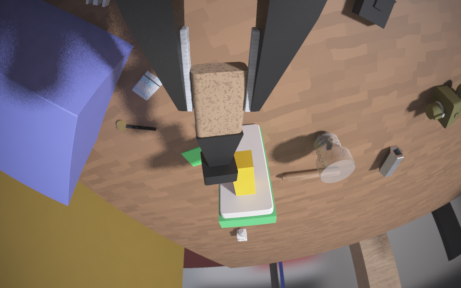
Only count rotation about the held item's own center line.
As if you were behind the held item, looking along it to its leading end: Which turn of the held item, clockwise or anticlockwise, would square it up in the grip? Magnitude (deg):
9 degrees clockwise

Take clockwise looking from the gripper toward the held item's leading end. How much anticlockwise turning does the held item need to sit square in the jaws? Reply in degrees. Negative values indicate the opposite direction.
-9

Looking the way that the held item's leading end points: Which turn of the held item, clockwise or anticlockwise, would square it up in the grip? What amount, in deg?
9 degrees clockwise
